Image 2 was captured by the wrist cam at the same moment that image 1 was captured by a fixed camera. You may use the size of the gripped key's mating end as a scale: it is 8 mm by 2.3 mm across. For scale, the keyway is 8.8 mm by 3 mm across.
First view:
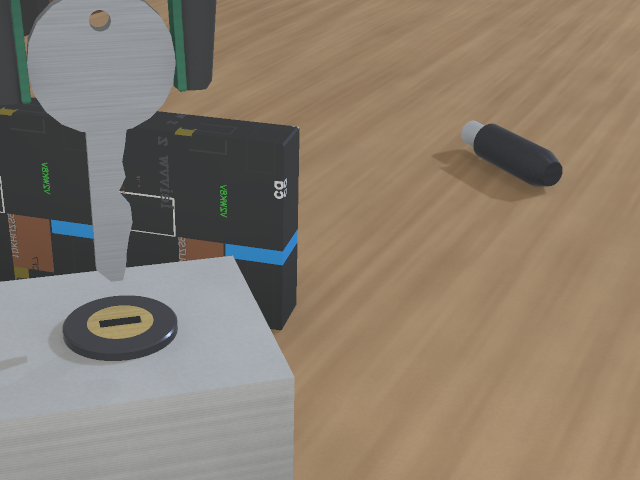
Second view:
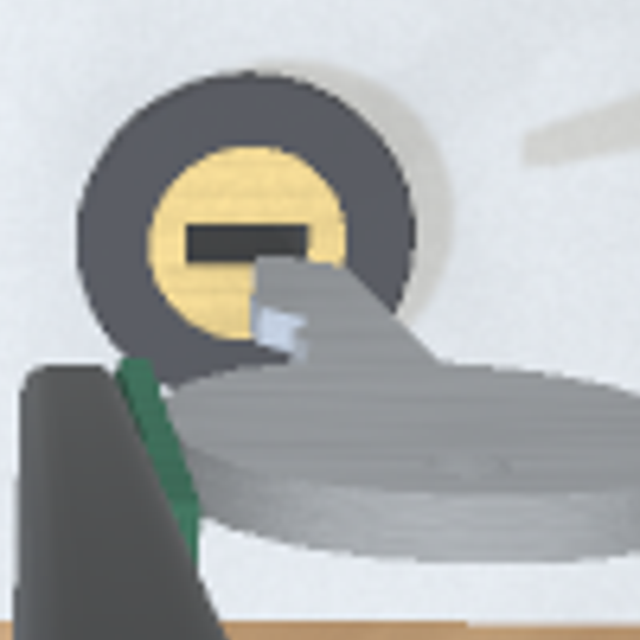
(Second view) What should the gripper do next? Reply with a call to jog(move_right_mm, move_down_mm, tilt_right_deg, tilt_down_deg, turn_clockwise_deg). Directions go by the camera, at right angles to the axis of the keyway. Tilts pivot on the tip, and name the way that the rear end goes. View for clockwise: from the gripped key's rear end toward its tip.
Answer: jog(-0.2, -0.1, 0, 0, 0)
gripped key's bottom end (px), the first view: (116, 278)
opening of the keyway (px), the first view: (120, 321)
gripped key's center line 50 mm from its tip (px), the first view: (100, 44)
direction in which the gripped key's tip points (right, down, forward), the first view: [-0.02, 0.90, 0.43]
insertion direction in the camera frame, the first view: [-0.02, 0.90, 0.43]
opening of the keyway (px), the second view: (247, 243)
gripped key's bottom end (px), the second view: (274, 273)
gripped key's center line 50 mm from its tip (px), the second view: (444, 471)
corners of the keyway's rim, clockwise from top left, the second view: (187, 222), (309, 222), (308, 264), (185, 264)
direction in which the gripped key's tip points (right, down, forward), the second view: [0.01, -0.20, 0.98]
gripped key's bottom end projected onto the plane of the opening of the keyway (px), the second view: (250, 244)
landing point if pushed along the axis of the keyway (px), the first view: (119, 321)
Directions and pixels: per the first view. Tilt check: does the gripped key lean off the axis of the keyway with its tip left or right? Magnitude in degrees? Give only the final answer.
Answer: 0°
